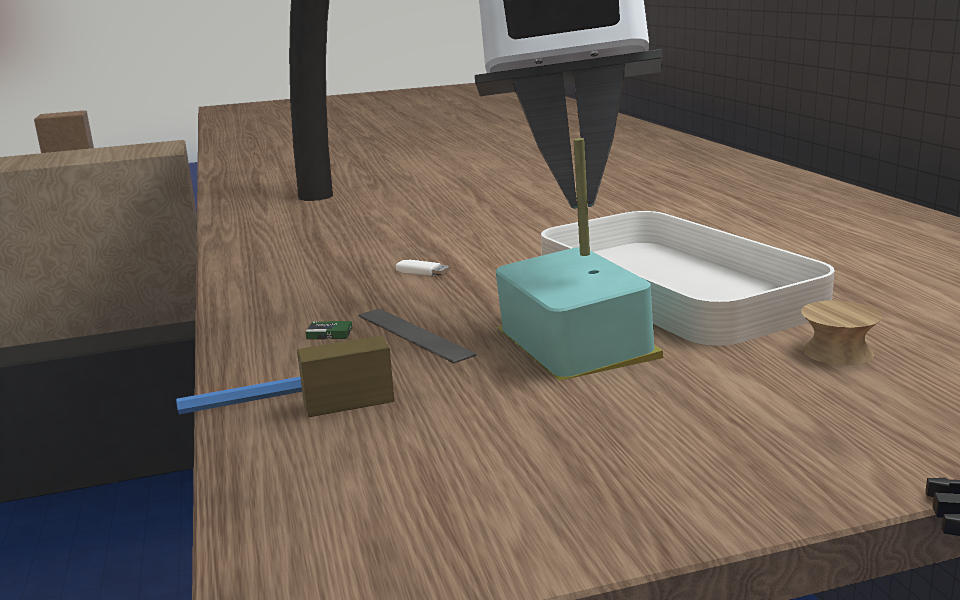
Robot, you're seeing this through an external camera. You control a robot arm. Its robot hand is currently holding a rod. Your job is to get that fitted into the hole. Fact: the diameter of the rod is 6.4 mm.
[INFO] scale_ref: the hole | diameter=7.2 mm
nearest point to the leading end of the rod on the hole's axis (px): (591, 247)
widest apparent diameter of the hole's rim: 11 px
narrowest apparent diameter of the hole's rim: 4 px
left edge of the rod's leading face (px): (579, 254)

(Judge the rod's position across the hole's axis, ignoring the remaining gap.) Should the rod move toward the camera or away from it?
away

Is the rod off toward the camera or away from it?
toward
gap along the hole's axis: 16.4 mm
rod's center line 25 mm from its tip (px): (582, 215)
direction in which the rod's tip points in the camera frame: [0.09, 0.93, 0.36]
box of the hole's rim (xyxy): [587, 269, 598, 273]
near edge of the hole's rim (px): (593, 273)
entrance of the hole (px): (593, 271)
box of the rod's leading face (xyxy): [579, 252, 590, 256]
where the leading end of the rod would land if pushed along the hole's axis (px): (587, 278)
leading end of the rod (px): (585, 254)
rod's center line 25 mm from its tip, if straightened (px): (581, 216)

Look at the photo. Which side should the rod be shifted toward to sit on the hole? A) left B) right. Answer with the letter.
B
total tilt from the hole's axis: 2 deg
